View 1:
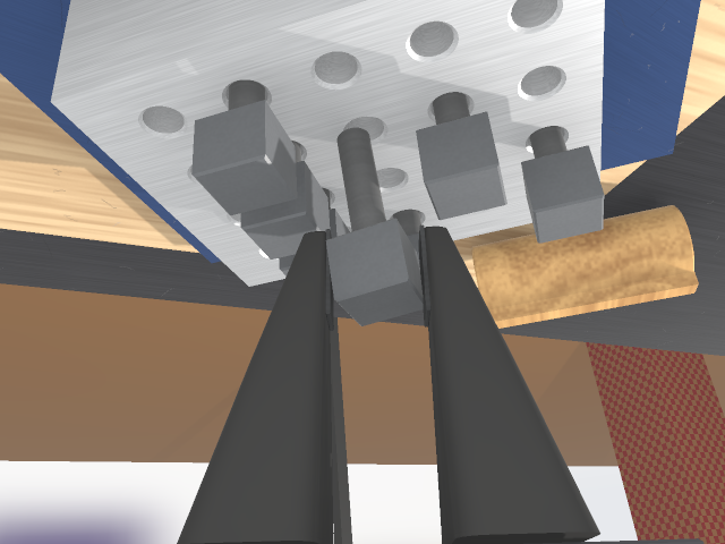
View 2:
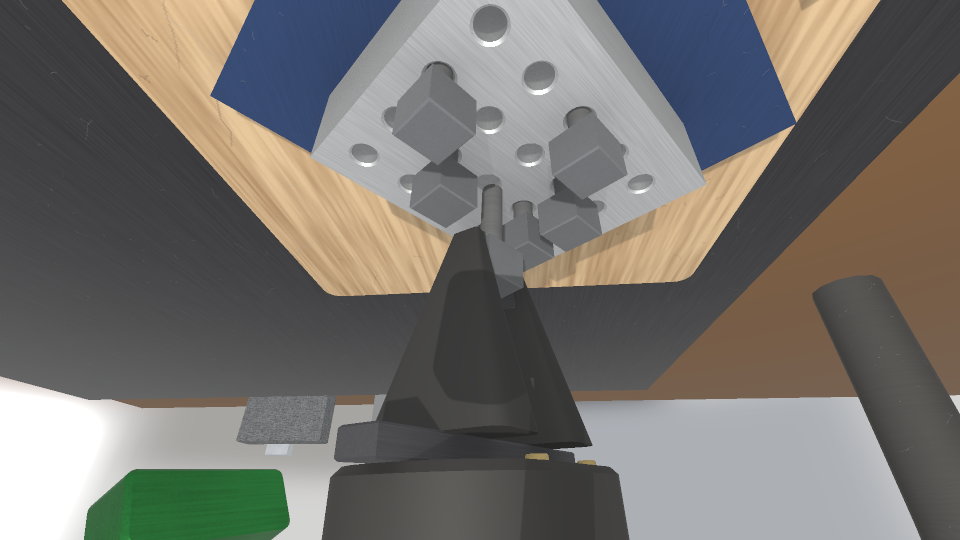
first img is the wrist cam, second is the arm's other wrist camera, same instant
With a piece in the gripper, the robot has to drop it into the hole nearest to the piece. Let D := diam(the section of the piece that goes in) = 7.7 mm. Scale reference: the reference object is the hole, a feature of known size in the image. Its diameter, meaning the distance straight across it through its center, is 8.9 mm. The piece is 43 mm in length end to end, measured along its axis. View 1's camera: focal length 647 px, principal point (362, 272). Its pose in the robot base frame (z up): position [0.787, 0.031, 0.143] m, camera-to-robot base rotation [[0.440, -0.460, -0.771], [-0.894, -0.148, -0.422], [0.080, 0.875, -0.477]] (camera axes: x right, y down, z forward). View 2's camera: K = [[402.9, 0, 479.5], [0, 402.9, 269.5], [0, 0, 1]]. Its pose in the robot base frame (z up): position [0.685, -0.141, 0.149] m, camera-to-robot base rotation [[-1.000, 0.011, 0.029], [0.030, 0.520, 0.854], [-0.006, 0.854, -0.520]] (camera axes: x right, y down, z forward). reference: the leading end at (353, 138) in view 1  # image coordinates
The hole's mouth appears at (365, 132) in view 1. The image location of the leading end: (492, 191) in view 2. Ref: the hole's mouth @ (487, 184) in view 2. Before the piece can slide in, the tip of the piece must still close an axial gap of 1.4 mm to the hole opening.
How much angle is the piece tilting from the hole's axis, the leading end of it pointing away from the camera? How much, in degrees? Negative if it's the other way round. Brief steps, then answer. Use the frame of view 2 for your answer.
Leading end at (492, 191)
30 mm back along its center line: (490, 254)
If it were straight, that would be at (493, 257)
The difference has a component of 2.8 px nearer to the camera
At about 1.62 px/mm, that's 2.8 / 1.62 = 1.7 mm
Its tail end leans asin(1.7 / 30) = 3° that way, so its leading end points further from the camera
Final answer: +3
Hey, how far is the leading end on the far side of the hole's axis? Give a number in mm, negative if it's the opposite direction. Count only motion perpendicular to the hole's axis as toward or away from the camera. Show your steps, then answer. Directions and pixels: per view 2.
View 2: leading end at (492, 191), hole at (487, 184)
View 1: leading end at (353, 138), hole at (365, 132)
Let g be the gap along the axis, d the offset away from view 2's camera, and s the offset to the right in view 2
s ≈ 1.7 mm
In view 2 it looks 2.7 mm out along the axis: 0.73 g + 0.69 d - 0.01 s = 2.7
In view 1 it looks 1.2 mm out along the axis: 0.76 g - 0.33 d + 0.56 s = 1.2
Solving: g = 1.4 mm, d = 2.5 mm
Final answer: +2.5
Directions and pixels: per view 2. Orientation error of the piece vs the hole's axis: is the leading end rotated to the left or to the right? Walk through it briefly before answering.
Leading end at (492, 191)
30 mm back along its center line: (490, 254)
If it were straight, that would be at (493, 257)
The difference has a component of 2.8 px to the left
At about 2.95 px/mm, that's 2.8 / 2.95 = 0.9 mm
Its tail end leans asin(0.9 / 30) = 2° that way, so its leading end points to the right
Final answer: Right
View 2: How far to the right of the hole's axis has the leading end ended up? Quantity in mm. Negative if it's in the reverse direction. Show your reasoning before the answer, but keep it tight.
Leading end at (492, 191), hole at (487, 184)
Gap along the axis ≈ 1.4 mm
Pushed straight in, it lands at (492, 188)
Its miss has a component of 4.5 px to the right
Scale that way ≈ 2.64 px/mm
Offset = 4.5 / 2.64 = 1.7 mm
Final answer: +1.7
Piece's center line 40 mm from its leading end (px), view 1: (380, 290)
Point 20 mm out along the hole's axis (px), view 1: (372, 202)
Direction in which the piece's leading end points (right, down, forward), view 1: [-0.15, -0.87, 0.48]
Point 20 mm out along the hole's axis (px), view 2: (488, 226)
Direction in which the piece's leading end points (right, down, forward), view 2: [0.04, -0.82, 0.57]
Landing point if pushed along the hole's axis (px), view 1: (352, 134)
